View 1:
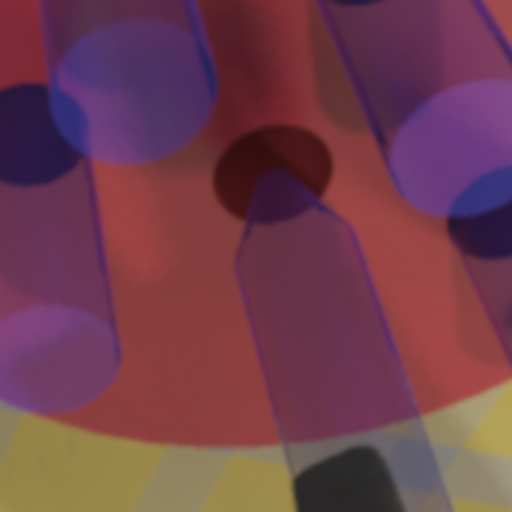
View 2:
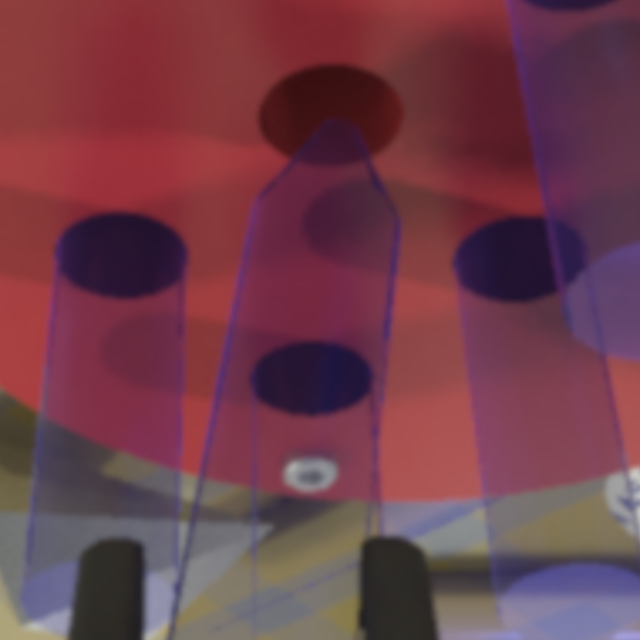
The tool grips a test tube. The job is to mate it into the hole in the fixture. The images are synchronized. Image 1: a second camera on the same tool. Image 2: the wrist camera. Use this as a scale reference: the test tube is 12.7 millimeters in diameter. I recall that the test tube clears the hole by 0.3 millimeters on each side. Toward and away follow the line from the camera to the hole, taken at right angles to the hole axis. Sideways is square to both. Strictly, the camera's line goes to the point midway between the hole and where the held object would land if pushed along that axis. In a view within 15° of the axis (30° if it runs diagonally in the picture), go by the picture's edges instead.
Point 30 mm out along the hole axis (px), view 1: (329, 355)
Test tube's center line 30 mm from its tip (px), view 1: (339, 395)
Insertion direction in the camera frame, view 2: [0.00, -0.66, 0.75]
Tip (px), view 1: (272, 180)
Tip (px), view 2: (339, 132)
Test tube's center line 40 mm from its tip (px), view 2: (281, 513)
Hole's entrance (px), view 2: (330, 117)
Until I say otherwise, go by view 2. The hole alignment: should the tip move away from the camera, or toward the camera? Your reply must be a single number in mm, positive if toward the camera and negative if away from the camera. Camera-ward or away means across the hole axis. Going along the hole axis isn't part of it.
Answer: 0.1
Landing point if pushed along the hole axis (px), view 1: (269, 171)
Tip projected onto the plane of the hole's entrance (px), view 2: (338, 117)
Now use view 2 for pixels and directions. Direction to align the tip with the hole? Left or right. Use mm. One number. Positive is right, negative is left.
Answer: -0.7
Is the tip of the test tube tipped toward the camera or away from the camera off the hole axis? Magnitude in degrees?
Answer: Away, 3 degrees
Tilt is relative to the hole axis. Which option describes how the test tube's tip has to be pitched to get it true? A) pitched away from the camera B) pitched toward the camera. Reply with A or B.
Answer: B
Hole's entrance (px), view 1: (272, 175)
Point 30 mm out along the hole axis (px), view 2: (347, 393)
